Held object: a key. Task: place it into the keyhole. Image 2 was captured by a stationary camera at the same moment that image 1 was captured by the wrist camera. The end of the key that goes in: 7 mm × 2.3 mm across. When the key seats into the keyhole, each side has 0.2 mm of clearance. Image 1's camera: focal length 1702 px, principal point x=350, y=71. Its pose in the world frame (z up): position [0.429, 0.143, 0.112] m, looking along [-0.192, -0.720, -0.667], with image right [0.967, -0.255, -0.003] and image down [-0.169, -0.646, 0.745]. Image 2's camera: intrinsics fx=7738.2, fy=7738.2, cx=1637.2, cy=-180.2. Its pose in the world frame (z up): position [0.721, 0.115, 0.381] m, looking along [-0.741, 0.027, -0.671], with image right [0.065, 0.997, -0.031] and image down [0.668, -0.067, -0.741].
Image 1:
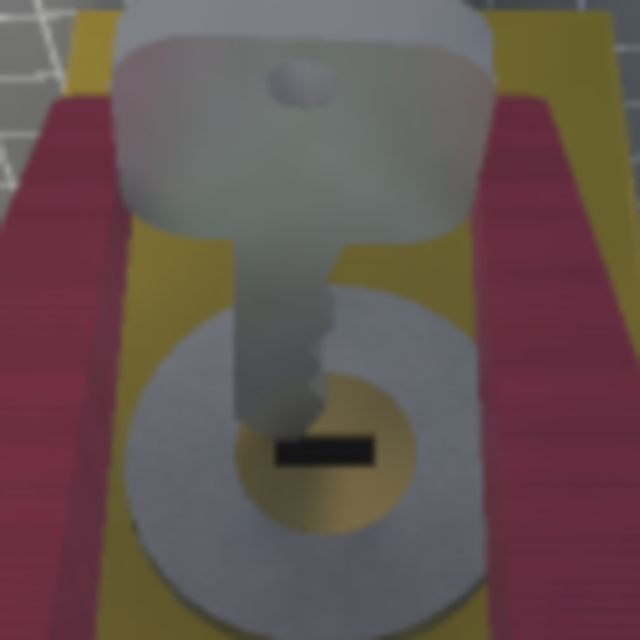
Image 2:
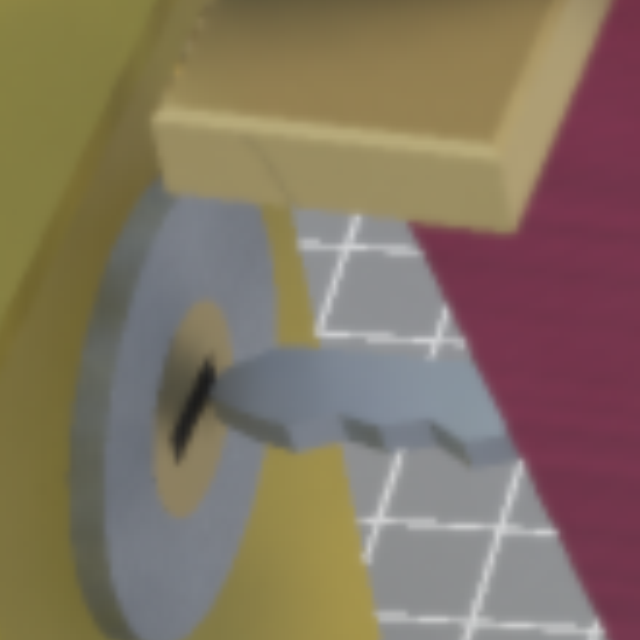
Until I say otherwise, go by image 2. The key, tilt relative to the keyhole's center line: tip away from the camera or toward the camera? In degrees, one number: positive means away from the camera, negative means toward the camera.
+7
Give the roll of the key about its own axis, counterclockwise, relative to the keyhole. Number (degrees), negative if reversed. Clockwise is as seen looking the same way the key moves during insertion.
0
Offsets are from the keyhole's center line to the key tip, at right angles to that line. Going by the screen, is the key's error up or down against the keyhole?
The error is up on the screen.
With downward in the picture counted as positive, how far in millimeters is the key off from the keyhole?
-1 mm
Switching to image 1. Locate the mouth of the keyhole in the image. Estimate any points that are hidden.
x=325, y=450
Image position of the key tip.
x=283, y=423
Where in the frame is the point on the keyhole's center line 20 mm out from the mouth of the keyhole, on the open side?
x=320, y=289
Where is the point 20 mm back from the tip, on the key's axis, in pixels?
x=291, y=288
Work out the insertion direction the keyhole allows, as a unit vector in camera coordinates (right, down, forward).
[0.00, 0.67, 0.74]
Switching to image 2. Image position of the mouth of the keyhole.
x=192, y=408
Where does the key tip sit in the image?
x=219, y=395
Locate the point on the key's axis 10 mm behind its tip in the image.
x=373, y=410
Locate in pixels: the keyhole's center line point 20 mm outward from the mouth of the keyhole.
x=517, y=448
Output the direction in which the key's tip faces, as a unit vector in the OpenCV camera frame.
[-0.96, -0.07, 0.27]
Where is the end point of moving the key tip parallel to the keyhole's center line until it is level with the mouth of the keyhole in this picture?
x=214, y=395
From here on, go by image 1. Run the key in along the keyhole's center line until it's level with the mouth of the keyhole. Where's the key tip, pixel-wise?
x=283, y=425
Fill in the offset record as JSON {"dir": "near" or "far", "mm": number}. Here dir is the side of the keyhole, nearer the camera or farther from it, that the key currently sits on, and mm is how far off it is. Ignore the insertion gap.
{"dir": "far", "mm": 2}
